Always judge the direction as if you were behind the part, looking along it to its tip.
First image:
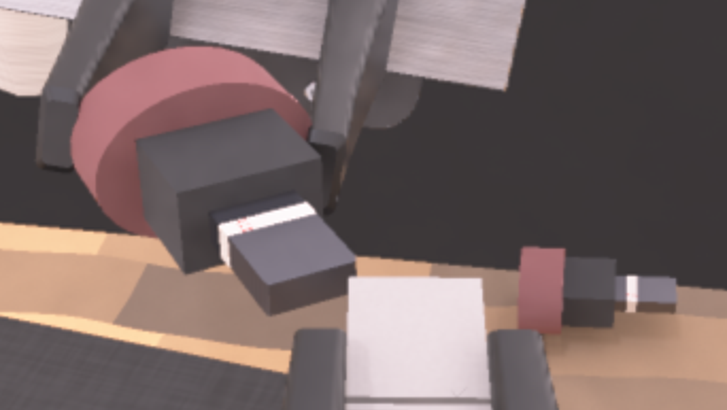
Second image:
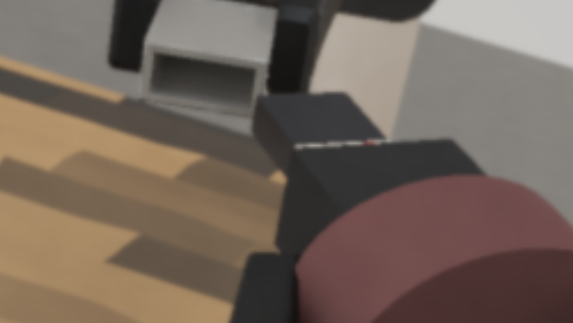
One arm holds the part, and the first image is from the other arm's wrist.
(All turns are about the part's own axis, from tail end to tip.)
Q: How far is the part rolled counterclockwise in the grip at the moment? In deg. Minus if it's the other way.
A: -12
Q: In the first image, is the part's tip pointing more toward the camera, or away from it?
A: toward
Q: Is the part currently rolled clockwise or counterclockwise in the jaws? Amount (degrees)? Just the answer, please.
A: clockwise, 12 degrees
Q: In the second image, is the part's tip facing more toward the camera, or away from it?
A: away
